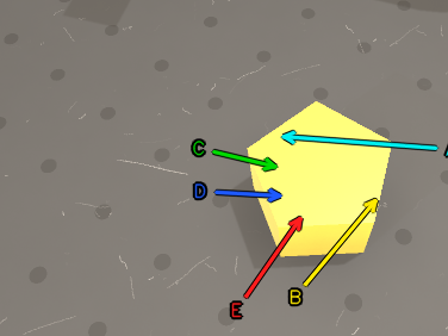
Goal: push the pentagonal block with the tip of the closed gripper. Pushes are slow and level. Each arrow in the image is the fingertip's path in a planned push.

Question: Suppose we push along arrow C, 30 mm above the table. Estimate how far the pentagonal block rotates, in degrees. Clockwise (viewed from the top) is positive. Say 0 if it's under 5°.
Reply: 0
